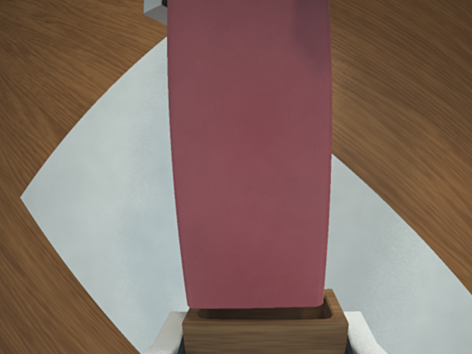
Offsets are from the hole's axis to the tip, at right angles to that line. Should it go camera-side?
No.
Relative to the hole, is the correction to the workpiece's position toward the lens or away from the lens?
Away from the lens
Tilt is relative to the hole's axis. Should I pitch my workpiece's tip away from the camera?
No.
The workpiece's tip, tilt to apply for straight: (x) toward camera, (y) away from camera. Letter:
x
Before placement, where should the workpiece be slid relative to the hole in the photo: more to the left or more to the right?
It should be slid more to the right.
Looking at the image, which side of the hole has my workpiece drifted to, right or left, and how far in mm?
Left, 3.9 mm
